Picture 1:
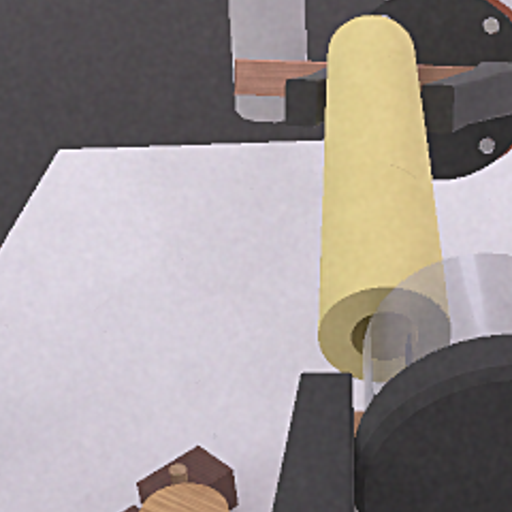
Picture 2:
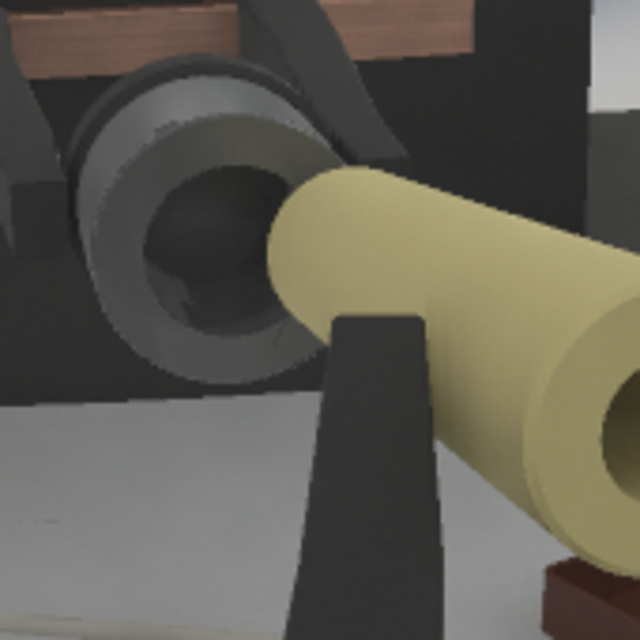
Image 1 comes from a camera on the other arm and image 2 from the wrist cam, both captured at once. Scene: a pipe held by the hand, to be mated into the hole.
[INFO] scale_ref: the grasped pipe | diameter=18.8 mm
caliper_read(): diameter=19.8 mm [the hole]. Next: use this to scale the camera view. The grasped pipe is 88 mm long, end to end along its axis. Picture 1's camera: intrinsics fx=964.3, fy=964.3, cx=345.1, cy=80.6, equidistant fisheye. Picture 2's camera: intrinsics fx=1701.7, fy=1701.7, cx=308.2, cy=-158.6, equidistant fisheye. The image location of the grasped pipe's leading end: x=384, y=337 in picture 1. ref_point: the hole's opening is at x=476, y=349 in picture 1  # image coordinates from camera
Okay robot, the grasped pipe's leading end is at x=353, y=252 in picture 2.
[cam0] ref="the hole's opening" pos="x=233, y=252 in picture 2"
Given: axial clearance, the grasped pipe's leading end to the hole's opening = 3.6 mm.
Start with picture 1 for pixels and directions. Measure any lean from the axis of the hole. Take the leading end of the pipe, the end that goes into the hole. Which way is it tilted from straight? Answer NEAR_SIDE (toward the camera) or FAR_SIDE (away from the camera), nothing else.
FAR_SIDE
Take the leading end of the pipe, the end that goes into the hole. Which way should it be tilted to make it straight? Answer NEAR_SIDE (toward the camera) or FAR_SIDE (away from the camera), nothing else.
NEAR_SIDE
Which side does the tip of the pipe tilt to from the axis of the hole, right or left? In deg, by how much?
left, 1 deg
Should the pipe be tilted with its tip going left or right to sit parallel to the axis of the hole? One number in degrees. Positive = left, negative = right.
-1
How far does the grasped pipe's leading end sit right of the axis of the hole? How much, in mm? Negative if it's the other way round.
-12
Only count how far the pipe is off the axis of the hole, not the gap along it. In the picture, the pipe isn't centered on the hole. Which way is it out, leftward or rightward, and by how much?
Leftward, 12 mm
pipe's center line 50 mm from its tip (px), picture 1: x=375, y=147
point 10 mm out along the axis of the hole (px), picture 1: x=468, y=311
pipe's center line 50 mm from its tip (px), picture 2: x=488, y=329
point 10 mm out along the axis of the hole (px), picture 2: x=248, y=280
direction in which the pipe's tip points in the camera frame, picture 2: [-0.19, 0.11, 0.98]
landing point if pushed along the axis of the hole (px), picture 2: x=345, y=243
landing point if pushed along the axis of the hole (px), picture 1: x=385, y=351
